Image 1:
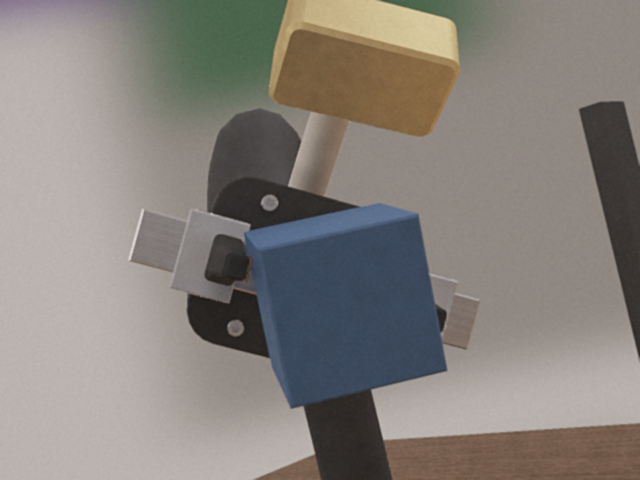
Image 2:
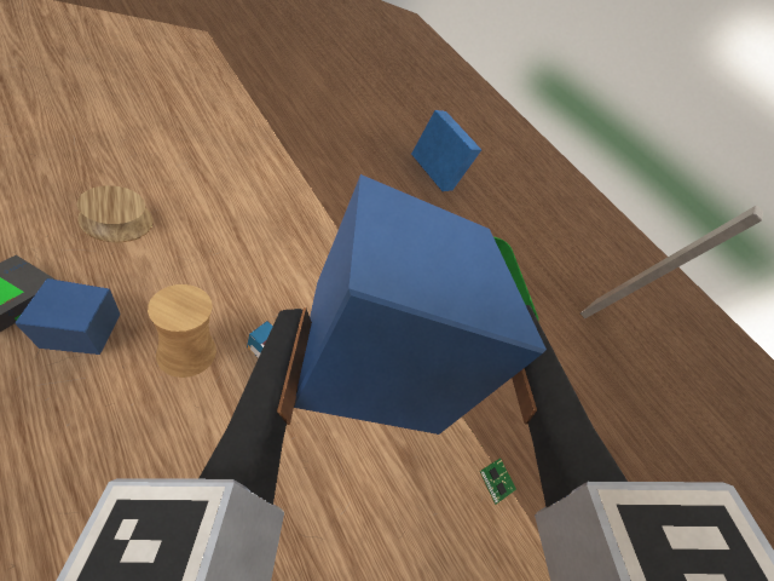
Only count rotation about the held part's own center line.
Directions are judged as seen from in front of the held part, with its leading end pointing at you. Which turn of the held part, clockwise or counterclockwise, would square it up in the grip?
Clockwise
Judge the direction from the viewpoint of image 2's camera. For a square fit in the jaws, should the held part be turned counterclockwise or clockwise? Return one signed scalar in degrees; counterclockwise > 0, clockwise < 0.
27
